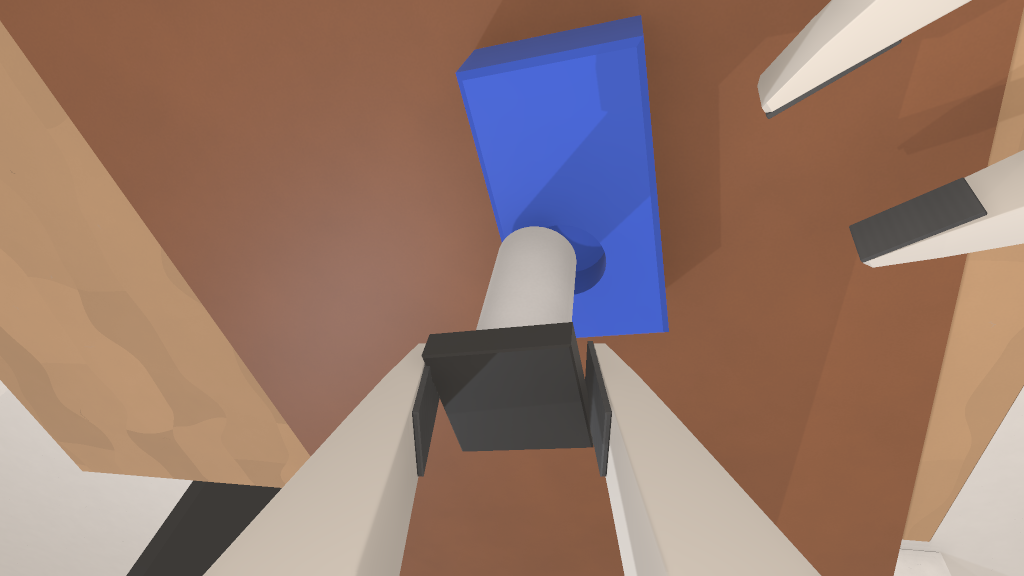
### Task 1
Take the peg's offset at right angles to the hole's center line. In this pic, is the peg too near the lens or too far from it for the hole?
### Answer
Too near
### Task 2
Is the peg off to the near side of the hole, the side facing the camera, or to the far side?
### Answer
near
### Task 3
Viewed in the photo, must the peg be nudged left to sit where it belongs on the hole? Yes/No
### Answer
No
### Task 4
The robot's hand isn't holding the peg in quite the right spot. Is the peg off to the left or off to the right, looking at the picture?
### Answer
It's off to the left.
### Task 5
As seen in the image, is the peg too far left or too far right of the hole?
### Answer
Too far left
